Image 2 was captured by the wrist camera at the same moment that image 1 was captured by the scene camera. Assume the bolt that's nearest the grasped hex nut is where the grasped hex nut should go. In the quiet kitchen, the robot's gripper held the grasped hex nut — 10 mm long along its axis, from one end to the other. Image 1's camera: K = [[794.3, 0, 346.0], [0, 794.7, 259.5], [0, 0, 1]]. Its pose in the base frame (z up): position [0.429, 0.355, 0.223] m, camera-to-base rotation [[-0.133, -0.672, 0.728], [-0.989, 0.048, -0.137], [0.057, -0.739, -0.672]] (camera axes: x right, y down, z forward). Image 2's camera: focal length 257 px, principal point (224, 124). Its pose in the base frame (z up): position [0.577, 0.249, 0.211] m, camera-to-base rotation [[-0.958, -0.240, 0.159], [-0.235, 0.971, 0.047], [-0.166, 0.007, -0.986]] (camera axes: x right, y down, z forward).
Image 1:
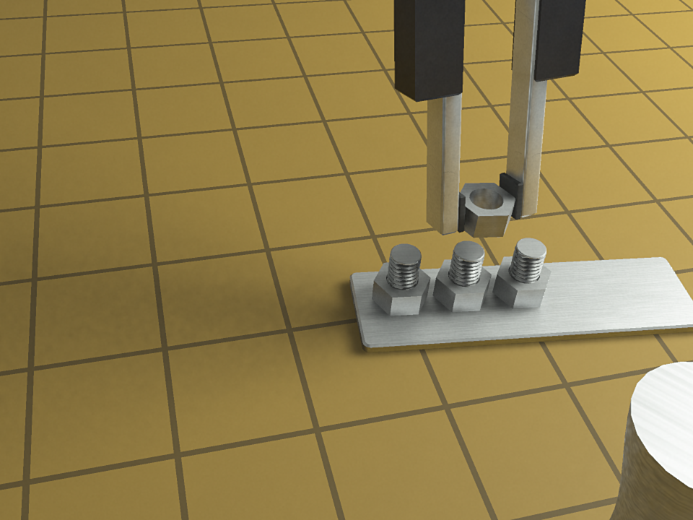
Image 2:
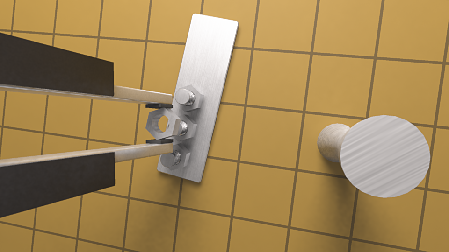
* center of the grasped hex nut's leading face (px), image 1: (481, 220)
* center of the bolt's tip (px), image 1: (469, 250)
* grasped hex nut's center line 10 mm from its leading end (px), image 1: (486, 199)
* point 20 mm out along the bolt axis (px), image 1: (478, 208)
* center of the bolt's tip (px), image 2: (174, 128)
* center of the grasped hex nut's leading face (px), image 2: (166, 123)
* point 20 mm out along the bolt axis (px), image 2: (164, 128)
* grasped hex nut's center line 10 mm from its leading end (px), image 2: (160, 123)
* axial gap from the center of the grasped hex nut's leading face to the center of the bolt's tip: 12.3 mm
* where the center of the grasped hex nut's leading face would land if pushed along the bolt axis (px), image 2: (172, 123)
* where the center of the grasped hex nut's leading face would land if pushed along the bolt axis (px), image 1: (475, 246)
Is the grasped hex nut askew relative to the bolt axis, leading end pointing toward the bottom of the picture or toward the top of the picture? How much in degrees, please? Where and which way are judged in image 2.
down, 1.2 degrees
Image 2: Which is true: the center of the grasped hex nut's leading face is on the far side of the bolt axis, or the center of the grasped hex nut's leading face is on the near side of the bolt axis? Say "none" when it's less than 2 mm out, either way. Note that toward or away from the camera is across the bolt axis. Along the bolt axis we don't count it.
none
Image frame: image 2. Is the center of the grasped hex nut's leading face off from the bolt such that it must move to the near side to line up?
yes
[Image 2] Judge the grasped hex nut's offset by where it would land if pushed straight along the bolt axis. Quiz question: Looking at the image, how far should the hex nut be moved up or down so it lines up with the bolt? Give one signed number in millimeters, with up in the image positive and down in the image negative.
-3.4 mm
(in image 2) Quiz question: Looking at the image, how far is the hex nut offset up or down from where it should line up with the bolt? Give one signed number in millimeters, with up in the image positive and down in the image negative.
+3.4 mm
